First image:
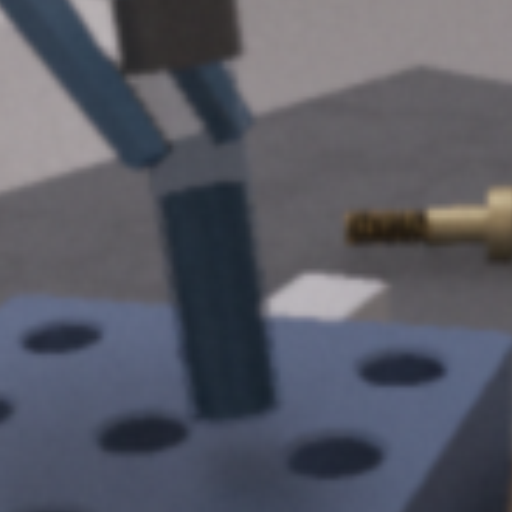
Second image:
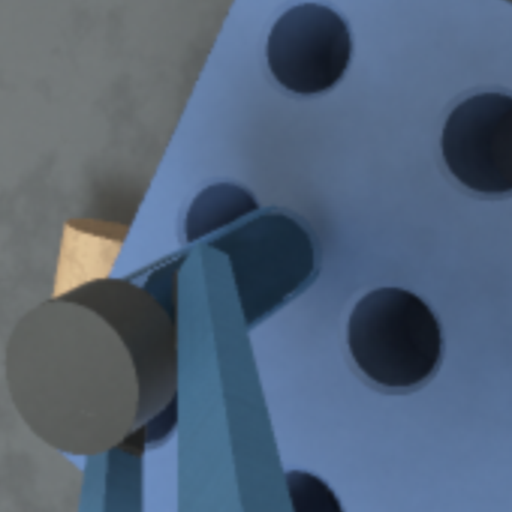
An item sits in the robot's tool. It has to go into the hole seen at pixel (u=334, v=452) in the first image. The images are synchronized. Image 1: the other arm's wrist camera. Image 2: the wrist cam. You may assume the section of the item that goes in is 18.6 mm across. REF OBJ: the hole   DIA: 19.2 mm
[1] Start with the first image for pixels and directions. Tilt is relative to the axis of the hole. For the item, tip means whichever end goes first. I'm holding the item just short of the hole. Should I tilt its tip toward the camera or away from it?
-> Away from the camera.
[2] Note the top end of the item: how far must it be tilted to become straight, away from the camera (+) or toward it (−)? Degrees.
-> -10°
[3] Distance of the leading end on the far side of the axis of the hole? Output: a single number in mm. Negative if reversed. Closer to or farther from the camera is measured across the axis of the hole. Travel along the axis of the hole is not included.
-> 2.1
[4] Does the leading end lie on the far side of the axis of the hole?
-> yes
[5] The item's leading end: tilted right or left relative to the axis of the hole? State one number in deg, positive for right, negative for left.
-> 4
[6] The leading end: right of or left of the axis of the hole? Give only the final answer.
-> left
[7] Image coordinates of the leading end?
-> (236, 413)
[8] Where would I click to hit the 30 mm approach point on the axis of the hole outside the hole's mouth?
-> (328, 307)
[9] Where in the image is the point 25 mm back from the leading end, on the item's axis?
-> (217, 284)
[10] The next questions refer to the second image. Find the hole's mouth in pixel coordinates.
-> (220, 227)
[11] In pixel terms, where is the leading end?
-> (279, 250)
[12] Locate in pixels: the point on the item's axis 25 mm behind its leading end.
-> (225, 283)
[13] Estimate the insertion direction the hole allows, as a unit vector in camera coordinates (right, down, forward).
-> [0.53, 0.09, 0.84]
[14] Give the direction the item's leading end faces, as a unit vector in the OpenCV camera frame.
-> [0.48, -0.09, 0.87]
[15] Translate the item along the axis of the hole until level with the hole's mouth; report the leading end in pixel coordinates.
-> (299, 248)
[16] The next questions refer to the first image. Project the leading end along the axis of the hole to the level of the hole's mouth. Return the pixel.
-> (240, 455)
